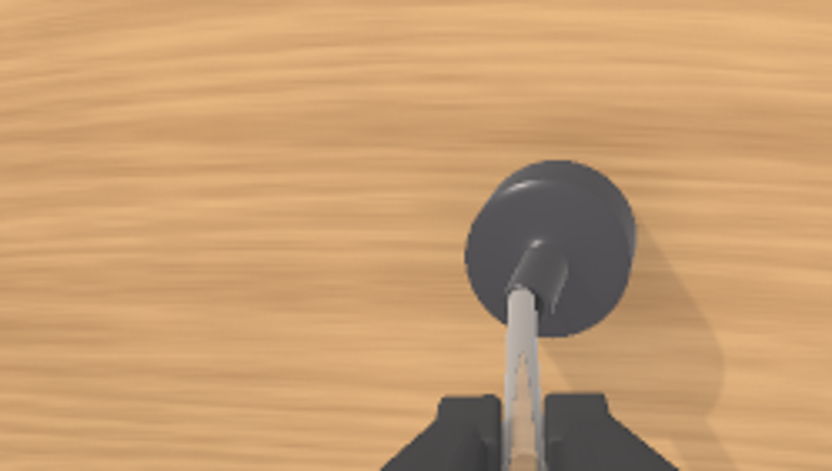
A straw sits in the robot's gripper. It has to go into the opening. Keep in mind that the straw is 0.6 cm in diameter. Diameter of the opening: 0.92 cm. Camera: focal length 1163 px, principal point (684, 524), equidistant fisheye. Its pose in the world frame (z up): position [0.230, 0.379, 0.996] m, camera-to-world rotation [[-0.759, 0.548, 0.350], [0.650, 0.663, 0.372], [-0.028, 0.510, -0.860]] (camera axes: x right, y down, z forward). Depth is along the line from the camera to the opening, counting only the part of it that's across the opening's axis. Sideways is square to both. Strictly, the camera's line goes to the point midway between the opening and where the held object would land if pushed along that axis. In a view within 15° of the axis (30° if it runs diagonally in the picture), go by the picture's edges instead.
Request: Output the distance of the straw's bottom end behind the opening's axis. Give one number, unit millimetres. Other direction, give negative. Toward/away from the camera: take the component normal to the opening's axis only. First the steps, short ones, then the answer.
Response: Leading end at (521, 301), opening at (525, 309)
Gap along the axis ≈ 1.0 mm
Pushed straight in, it lands at (522, 299)
Its miss has a component of 7.2 px toward the viewer
Scale that way ≈ 4.09 px/mm
Offset = 7.2 / 4.09 = 1.8 mm
=> -1.8

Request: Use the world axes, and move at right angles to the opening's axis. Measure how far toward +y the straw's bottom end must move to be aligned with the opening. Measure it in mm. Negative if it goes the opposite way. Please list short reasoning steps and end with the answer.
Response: Move to the right ≈ 1.5 mm, along [-0.40, 0.92, 0.00]
Move away from the viewer ≈ 1.7 mm, along [0.92, 0.40, 0.00]
y: 1.5 × 0.92 + 1.7 × 0.4 = 2.1 mm
=> +2.1

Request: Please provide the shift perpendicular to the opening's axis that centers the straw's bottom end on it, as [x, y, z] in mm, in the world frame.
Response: [1.0, 2.1, 0.0]

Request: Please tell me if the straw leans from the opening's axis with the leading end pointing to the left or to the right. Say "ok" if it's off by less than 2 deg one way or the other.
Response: Left

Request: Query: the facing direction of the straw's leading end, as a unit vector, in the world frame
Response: [0.21, -0.01, -0.98]

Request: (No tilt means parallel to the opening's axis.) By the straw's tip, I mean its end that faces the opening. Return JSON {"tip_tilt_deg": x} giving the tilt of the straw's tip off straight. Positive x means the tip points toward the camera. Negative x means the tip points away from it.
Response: {"tip_tilt_deg": -11}

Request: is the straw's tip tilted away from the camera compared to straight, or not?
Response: yes

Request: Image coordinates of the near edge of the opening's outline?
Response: (533, 292)

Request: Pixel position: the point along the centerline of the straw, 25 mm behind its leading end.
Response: (521, 326)

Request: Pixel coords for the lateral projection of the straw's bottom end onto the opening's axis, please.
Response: (524, 310)
